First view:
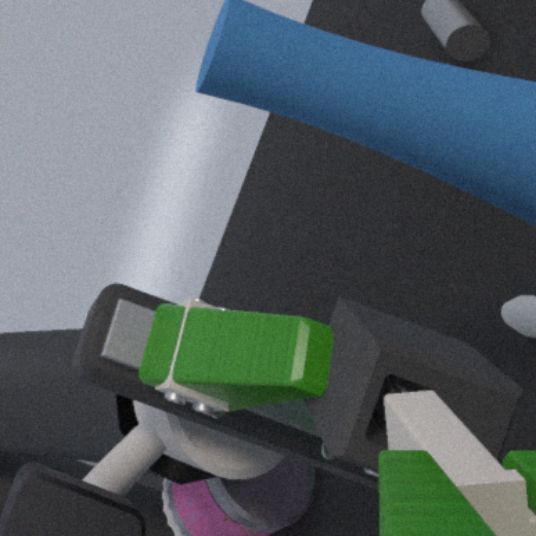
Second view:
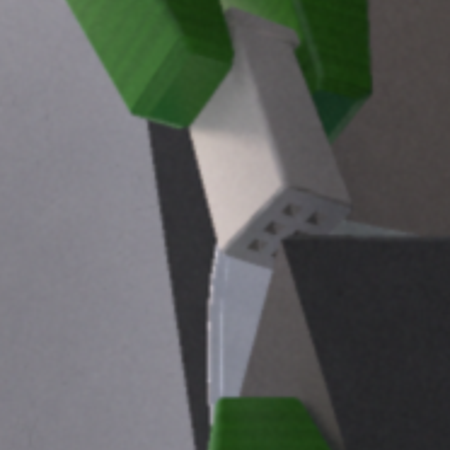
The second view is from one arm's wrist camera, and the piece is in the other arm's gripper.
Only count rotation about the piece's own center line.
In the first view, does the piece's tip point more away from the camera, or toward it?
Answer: away
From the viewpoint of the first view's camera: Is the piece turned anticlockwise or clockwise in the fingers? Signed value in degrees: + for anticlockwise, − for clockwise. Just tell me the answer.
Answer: 5
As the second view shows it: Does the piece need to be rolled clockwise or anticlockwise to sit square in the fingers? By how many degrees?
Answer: anticlockwise, 5°
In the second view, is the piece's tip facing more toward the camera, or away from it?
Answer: toward
